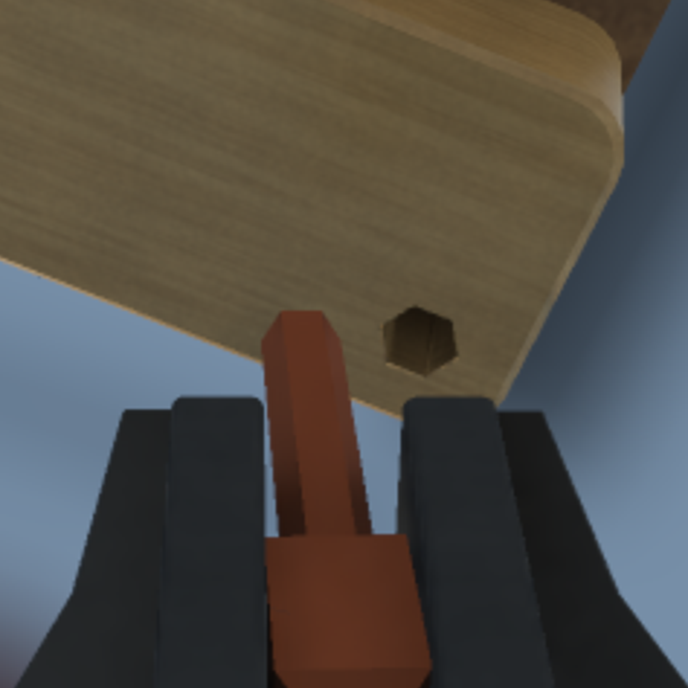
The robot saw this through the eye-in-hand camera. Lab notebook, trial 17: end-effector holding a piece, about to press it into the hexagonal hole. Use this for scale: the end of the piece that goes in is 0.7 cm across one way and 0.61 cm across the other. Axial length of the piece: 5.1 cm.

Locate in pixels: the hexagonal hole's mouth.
(419, 342)
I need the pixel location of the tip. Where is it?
(300, 339)
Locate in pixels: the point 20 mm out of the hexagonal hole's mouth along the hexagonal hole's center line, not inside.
(401, 447)
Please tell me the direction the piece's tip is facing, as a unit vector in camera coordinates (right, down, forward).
[-0.03, -0.50, 0.87]
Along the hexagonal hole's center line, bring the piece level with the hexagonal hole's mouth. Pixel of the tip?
(330, 238)
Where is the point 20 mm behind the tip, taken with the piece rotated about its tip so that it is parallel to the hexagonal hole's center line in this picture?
(265, 460)
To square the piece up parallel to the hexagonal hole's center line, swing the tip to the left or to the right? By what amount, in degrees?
11.6° right
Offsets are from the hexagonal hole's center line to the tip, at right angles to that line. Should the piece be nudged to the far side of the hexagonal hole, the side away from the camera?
Yes
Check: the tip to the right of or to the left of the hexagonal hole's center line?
left
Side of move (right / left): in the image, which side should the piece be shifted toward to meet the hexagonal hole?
Right
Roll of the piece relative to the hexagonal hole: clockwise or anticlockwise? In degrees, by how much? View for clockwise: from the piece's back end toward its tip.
19.5° anticlockwise
